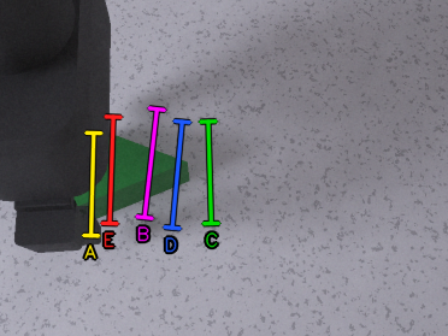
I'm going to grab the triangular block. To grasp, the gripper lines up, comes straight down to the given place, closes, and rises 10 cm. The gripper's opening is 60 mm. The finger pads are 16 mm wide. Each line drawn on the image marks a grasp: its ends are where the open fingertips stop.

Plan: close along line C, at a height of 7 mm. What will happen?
The fingers miss it, and close on air.
